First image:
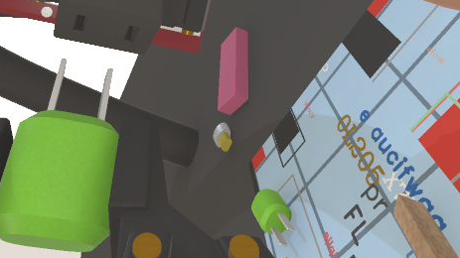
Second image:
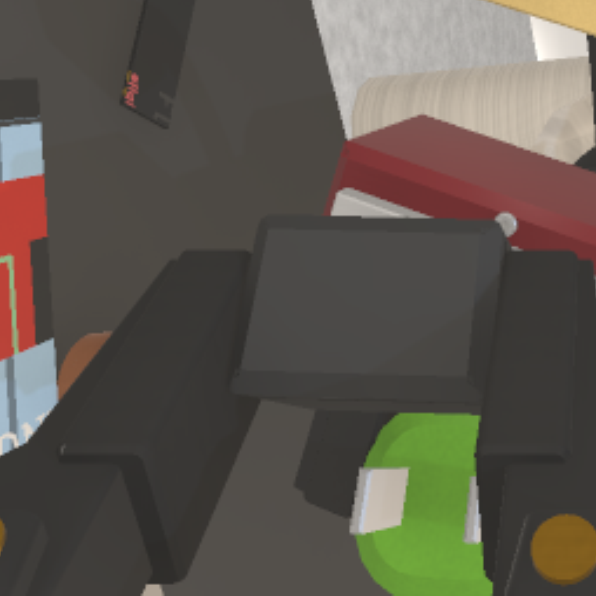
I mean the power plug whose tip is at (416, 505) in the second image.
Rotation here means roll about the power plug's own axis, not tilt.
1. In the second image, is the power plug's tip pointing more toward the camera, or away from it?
toward
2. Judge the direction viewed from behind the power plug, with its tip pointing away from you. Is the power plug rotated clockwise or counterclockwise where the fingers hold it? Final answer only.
clockwise
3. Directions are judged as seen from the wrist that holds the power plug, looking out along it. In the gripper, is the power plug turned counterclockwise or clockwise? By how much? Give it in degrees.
clockwise, 15 degrees
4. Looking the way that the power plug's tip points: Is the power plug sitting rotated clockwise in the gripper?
yes
